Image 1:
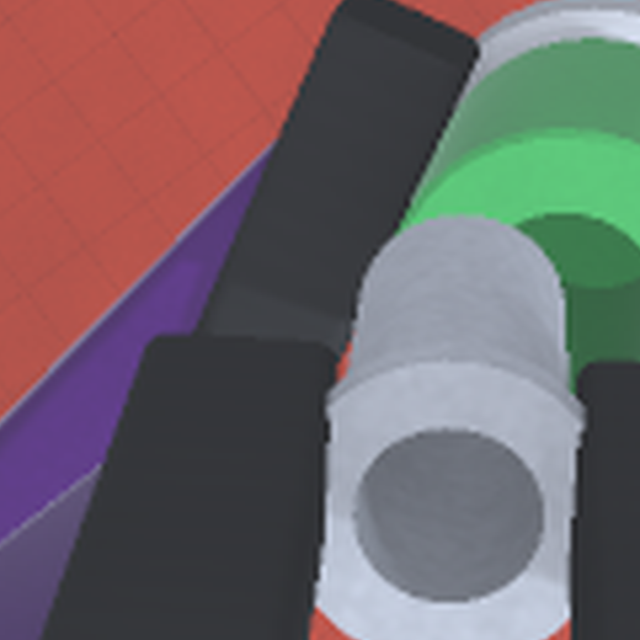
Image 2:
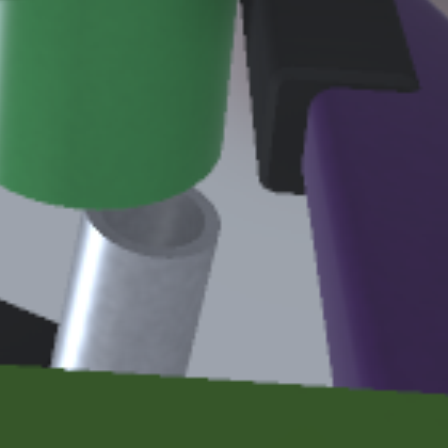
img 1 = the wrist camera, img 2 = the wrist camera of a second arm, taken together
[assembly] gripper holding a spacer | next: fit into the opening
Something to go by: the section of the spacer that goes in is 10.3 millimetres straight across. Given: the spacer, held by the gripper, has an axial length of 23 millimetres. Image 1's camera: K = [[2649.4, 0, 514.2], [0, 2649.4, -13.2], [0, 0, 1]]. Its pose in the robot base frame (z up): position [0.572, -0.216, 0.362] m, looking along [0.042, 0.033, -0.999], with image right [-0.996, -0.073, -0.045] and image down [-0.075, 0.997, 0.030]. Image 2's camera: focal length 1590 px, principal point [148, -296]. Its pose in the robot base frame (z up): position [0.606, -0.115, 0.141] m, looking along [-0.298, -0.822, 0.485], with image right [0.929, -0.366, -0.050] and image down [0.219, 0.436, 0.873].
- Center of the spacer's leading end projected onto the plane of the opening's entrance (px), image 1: [477, 270]

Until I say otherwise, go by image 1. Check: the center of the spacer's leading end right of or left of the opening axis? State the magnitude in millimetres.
Left, 5.0 mm

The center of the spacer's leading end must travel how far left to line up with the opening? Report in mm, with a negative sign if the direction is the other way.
-5.0
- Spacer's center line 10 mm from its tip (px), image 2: [128, 323]
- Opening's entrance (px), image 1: [566, 308]
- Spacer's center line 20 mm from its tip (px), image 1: [450, 488]
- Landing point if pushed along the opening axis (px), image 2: [158, 141]
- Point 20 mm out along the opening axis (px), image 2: [72, 365]
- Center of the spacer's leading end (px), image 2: [152, 212]
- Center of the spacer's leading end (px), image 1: [461, 311]
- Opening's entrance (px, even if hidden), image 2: [89, 135]
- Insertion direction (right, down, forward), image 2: [0.08, -0.96, -0.28]

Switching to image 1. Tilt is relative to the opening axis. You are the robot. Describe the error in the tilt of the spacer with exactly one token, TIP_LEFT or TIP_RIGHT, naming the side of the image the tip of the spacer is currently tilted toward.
TIP_LEFT

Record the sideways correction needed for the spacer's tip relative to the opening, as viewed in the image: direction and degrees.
Right, 6°

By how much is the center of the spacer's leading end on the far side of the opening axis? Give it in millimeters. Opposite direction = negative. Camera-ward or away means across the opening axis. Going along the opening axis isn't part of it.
-0.5
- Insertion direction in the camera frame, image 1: [0.11, -0.24, 0.96]

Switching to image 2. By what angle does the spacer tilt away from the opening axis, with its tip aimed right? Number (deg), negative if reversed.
6

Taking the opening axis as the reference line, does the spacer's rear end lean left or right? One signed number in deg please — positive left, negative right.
6
